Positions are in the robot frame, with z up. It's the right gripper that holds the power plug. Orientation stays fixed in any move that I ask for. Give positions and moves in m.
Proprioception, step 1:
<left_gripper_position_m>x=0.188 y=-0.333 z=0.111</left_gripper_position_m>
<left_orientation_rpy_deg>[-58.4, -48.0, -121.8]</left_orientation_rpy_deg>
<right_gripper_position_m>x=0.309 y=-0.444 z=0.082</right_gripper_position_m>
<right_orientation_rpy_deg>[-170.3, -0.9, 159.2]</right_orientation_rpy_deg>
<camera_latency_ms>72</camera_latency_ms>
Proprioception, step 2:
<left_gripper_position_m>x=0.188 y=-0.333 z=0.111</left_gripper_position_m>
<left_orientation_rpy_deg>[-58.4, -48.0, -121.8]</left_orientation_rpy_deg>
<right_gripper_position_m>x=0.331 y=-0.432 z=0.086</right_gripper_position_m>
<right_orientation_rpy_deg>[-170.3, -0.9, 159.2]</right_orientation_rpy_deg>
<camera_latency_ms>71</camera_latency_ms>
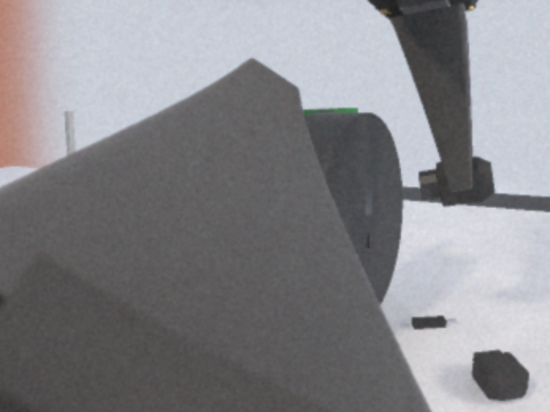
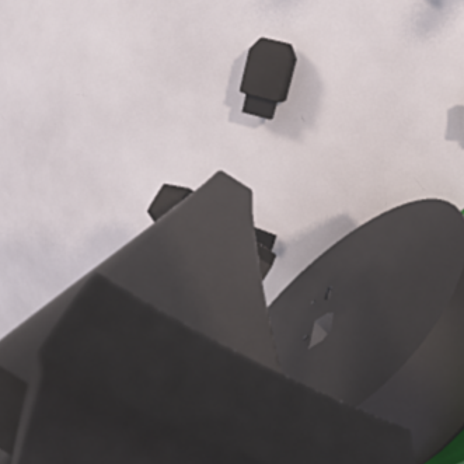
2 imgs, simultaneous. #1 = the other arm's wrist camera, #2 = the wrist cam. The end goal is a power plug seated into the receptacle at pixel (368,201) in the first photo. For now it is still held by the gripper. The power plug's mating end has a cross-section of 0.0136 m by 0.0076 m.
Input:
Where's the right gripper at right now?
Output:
x=0.331 y=-0.432 z=0.086
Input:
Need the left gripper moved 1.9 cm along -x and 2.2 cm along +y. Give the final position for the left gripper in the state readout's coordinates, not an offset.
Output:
x=0.169 y=-0.311 z=0.111
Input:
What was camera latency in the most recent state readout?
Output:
71 ms
